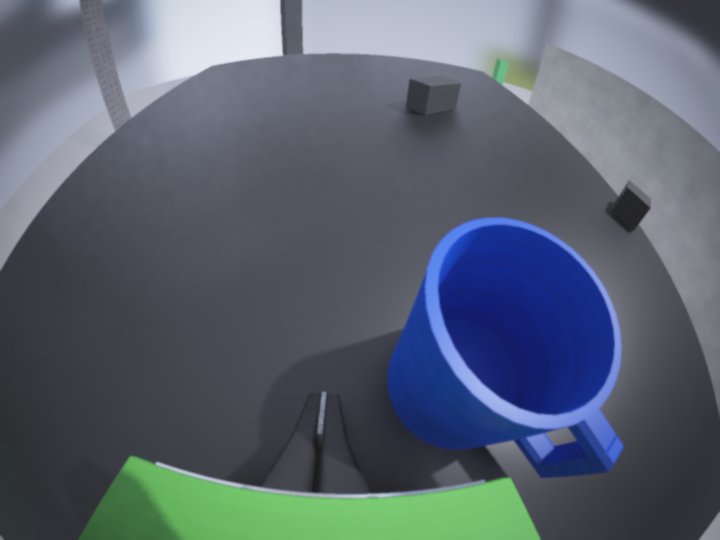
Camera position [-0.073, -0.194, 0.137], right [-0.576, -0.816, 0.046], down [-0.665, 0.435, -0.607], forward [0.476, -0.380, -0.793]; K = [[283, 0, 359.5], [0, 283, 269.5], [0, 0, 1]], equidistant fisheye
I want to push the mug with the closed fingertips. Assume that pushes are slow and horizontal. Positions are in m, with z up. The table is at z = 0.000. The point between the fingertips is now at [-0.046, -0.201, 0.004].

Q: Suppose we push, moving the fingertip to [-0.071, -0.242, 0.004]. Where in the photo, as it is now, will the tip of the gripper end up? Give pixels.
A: [425, 391]

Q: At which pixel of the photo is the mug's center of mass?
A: [492, 368]

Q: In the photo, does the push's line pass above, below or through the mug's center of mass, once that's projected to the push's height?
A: Through it

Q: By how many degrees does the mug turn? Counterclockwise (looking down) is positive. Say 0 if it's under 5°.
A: 0
